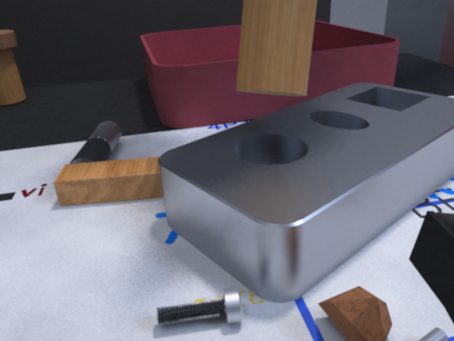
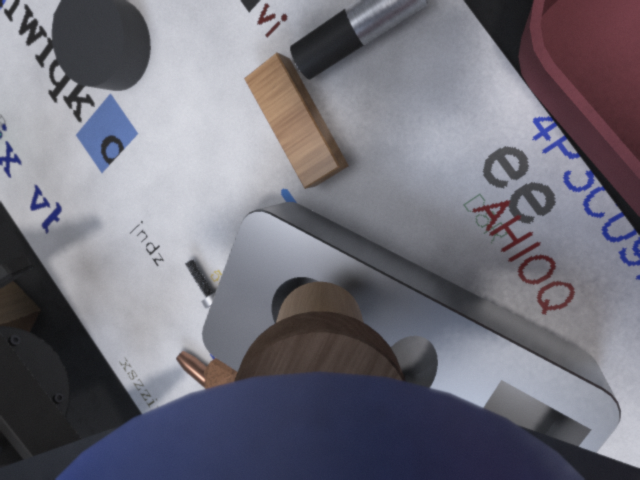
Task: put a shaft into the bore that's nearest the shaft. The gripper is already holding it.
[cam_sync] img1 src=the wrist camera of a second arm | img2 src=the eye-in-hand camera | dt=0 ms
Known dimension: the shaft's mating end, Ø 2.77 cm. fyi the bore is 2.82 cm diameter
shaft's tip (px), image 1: (270, 93)
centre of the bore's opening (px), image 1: (271, 148)
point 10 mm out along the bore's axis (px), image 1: (271, 123)
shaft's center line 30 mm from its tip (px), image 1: (278, 13)
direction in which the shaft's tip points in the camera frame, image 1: [-0.08, 0.99, 0.15]
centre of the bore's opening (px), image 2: (305, 313)
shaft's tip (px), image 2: (319, 322)
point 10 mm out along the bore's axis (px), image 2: (294, 322)
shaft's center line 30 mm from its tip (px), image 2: (319, 363)
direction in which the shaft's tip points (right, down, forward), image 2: [0.00, -0.18, 0.98]
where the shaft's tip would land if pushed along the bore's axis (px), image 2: (336, 304)
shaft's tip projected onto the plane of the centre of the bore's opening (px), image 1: (271, 135)

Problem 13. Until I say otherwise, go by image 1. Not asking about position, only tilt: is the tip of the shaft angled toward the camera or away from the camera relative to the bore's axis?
toward

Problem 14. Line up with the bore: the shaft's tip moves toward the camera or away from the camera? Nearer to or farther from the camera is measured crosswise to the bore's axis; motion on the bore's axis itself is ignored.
toward

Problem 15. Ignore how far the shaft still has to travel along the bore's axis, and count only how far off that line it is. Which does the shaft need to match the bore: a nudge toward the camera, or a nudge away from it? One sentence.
It needs a nudge toward the camera.

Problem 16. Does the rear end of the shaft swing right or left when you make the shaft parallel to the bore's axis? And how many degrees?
left, 6°

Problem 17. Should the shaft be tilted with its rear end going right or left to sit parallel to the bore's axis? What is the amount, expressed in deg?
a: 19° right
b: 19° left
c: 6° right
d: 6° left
d

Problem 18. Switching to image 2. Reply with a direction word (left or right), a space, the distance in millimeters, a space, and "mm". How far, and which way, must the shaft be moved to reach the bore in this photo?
left 12.4 mm

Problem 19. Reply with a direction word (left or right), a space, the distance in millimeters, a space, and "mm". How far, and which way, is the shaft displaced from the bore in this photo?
right 12.4 mm

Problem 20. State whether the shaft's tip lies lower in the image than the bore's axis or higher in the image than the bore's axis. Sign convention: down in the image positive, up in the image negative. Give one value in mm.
-4.7

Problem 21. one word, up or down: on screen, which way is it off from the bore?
up
